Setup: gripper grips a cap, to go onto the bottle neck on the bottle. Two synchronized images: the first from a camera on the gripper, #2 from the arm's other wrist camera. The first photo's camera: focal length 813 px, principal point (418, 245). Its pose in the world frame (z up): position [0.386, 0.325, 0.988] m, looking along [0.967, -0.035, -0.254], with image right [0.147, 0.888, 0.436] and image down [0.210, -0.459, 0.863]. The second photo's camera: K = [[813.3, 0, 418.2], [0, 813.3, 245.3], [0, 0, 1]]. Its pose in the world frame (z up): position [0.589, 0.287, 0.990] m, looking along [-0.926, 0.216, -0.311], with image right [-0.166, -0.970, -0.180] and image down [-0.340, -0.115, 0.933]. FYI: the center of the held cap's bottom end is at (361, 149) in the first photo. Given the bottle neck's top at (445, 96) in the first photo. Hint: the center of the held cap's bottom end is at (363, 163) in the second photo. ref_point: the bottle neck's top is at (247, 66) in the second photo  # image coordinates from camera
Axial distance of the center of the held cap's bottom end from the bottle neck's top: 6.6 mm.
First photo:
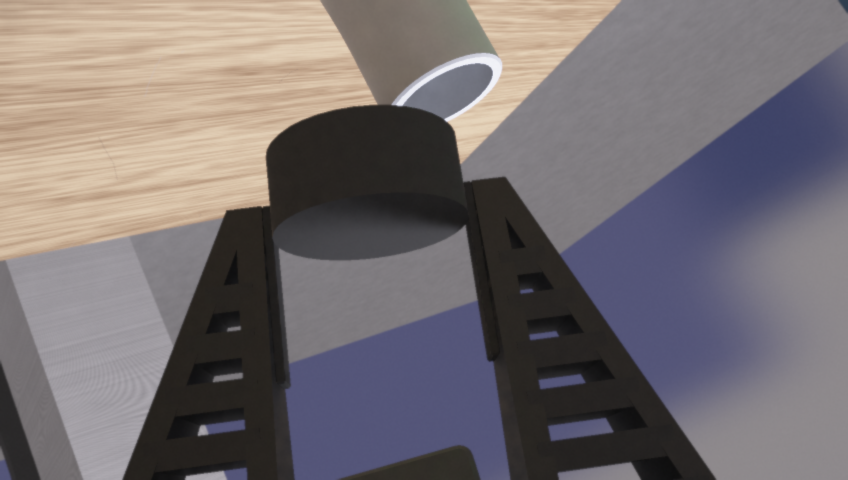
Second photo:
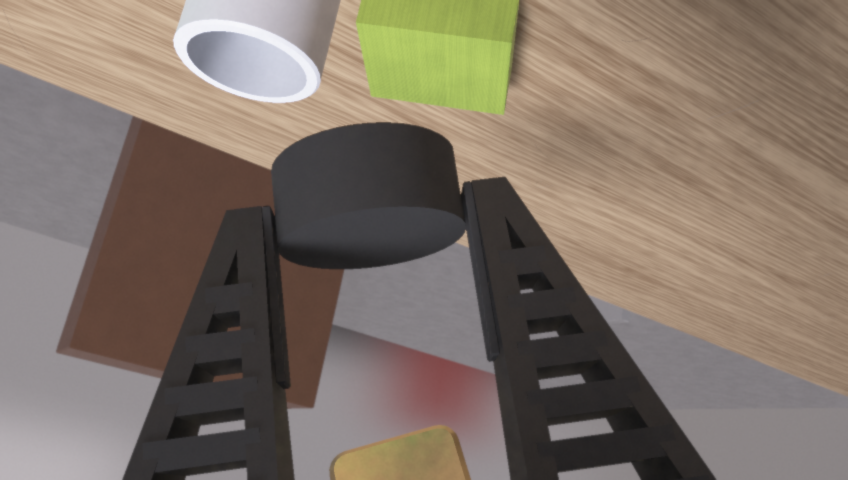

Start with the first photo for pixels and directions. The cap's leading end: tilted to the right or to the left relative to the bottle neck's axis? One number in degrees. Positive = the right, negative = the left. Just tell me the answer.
18

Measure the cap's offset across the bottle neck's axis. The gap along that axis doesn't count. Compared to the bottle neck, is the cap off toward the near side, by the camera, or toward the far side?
Toward the near side, 13 mm.

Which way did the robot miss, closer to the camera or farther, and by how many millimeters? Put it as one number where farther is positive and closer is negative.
-13 mm

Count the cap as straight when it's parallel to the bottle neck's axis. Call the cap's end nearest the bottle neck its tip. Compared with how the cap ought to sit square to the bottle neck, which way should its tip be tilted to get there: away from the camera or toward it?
Toward it

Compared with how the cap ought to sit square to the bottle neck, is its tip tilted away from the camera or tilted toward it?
Away from the camera
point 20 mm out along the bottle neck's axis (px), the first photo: (507, 208)
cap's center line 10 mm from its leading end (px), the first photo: (370, 218)
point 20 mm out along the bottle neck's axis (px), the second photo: (207, 204)
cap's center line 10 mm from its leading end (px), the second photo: (371, 229)
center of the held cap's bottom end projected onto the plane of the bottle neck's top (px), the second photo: (372, 121)
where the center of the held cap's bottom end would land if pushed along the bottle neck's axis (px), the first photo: (341, 109)

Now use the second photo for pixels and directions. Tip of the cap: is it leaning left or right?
Left.

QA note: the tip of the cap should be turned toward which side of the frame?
Right
